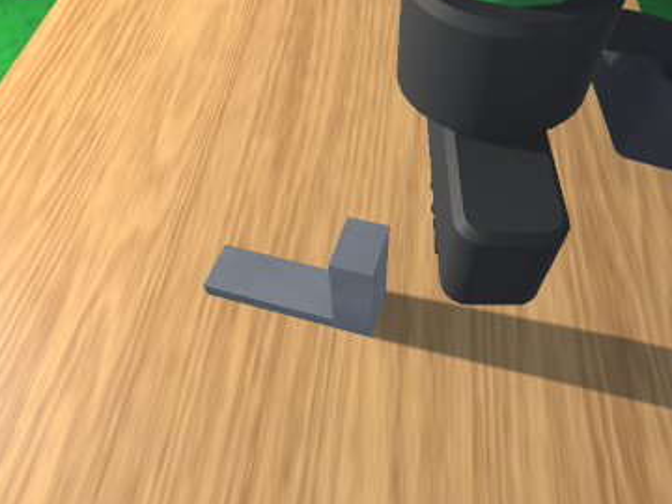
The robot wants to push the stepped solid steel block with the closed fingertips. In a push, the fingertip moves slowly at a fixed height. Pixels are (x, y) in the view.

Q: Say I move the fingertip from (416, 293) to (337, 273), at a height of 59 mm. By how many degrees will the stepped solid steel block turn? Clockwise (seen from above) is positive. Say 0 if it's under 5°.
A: 14
